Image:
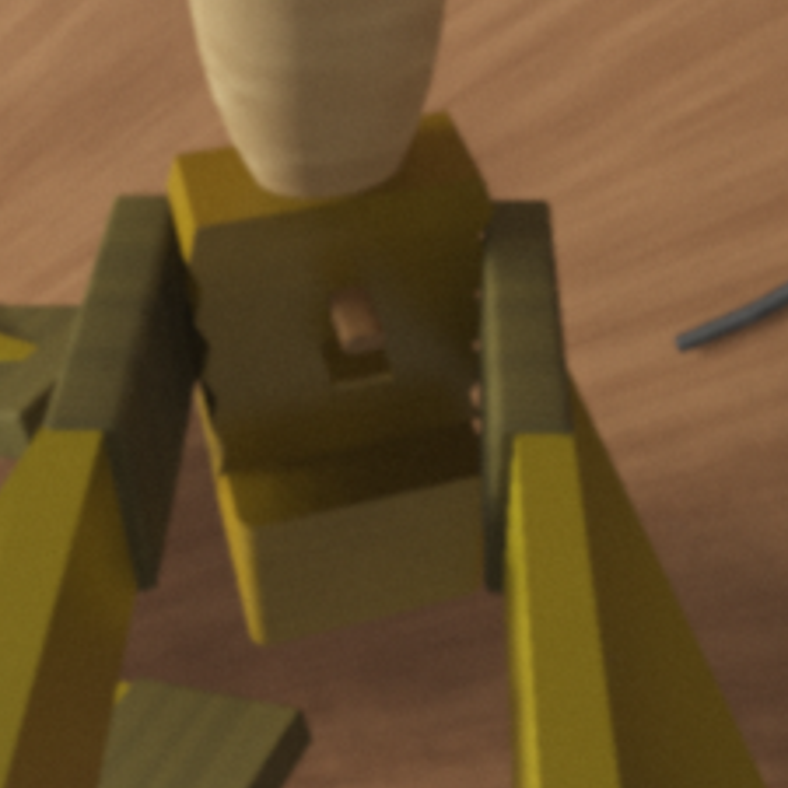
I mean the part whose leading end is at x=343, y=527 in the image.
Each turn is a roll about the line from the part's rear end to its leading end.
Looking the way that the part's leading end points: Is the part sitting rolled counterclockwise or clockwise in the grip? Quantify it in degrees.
17° counterclockwise

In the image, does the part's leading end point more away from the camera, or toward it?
Away
